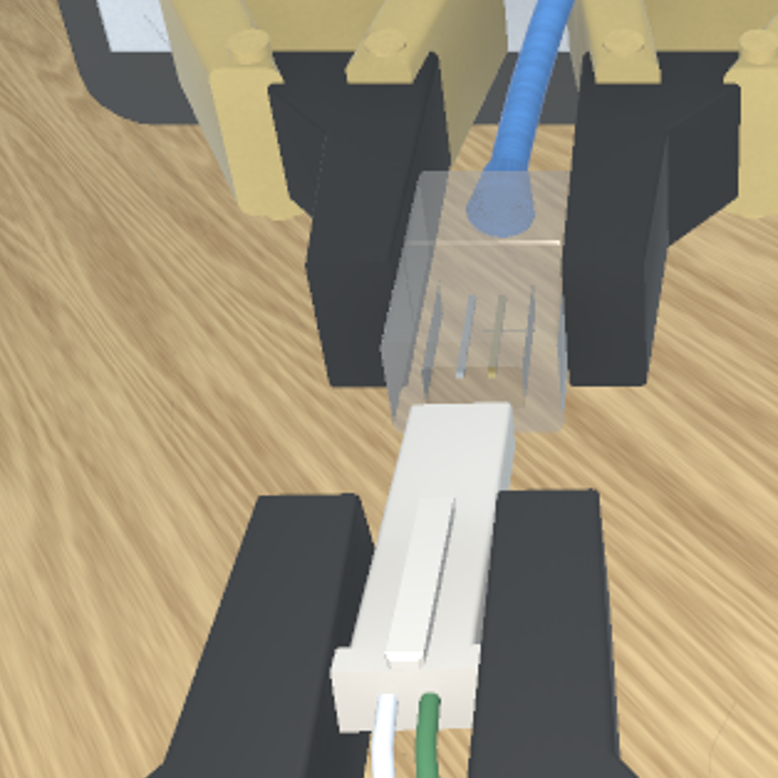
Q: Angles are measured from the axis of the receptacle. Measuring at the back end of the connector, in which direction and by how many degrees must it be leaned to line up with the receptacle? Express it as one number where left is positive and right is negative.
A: -2°
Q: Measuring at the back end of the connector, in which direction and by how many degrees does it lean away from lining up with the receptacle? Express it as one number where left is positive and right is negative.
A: +2°
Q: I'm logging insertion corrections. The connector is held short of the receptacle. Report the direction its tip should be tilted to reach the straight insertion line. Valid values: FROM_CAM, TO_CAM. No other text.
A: TO_CAM
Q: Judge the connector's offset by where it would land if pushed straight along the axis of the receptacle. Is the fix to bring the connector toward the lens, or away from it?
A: Away from the lens, 2.2 mm.
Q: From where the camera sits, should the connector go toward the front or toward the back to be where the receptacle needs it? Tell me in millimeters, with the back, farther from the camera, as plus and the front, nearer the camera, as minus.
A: +2.2 mm
